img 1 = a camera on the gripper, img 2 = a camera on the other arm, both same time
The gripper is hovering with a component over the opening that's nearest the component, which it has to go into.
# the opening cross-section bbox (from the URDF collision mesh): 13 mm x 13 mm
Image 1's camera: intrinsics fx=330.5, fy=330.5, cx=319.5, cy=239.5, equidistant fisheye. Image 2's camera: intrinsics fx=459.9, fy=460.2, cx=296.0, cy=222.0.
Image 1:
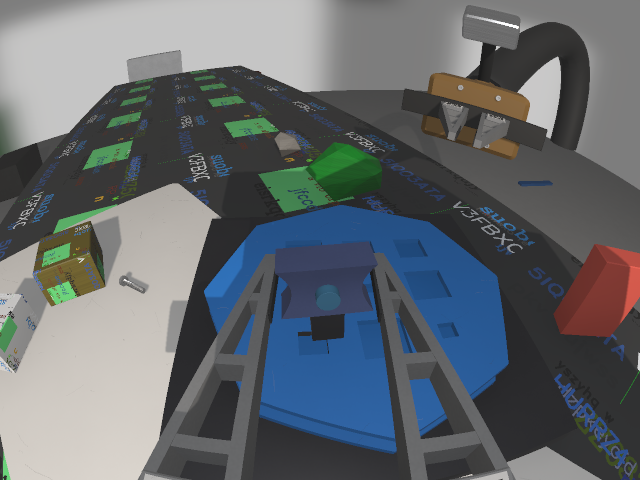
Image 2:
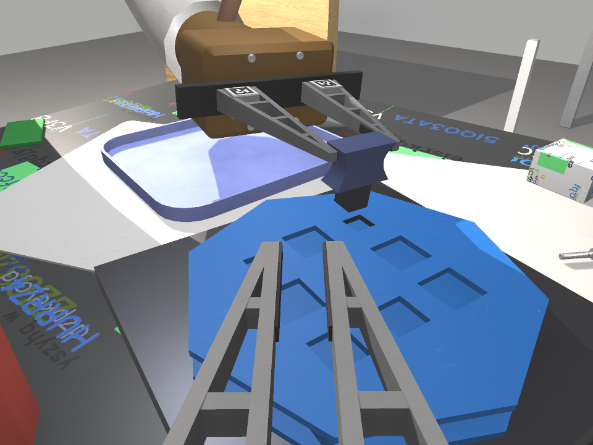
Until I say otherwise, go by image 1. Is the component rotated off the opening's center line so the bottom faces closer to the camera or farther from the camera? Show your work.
If it were straight, the component would be seen about 38° from end-on
It's seen about 42° from end-on
Its back end leans 42 - 38 = 4° farther from the camera, so its bottom points closer to the camera
Answer: closer
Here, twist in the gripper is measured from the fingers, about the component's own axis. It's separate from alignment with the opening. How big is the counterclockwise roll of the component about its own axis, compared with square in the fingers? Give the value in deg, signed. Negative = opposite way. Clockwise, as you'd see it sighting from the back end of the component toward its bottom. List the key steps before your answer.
Across its bottom, its midline runs from (312, 330) to (341, 327)
Square in the fingers, that would run from (311, 328) to (341, 328)
So it's rolled about 6° counterclockwise
Answer: 6
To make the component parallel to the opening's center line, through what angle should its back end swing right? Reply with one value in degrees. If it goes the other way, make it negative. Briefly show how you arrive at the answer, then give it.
Bottom at (326, 328)
30 mm back along its center line: (325, 272)
If it were straight, that would be at (330, 275)
The difference has a component of 5.4 px left
At about 2.82 px/mm, that's 5.4 / 2.82 = 1.9 mm
Its back end leans asin(1.9 / 30) = 4° that way, so its bottom points right
Answer: 4
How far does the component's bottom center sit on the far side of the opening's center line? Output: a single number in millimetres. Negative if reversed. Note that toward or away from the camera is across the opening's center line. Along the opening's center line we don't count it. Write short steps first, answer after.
Image 1: bottom at (326, 328), opening at (313, 342)
Image 2: bottom at (350, 204), opening at (358, 222)
Let g be the gap along the axis, d the offset away from image 1's camera, and s the offset to the right in image 1
s ≈ 5.5 mm
In image 1 it looks 6.0 mm out along the axis: 0.59 g + 0.81 d - 0.03 s = 6.0
In image 2 it looks 9.5 mm out along the axis: 0.85 g - 0.43 d - 0.31 s = 9.5
Solving: g = 12.4 mm, d = -1.5 mm
Answer: -1.5
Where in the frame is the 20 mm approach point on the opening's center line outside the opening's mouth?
(313, 313)
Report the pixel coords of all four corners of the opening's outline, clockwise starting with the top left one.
(297, 331), (326, 330), (329, 353), (299, 355)
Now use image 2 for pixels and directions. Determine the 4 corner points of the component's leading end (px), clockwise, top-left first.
(334, 201), (351, 196), (366, 207), (348, 212)
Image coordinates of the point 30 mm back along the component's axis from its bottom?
(360, 153)
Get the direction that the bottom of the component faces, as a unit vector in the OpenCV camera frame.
[-0.10, 0.82, 0.56]
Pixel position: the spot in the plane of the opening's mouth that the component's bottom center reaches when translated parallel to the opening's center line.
(348, 223)
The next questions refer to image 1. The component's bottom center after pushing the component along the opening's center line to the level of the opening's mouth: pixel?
(325, 345)
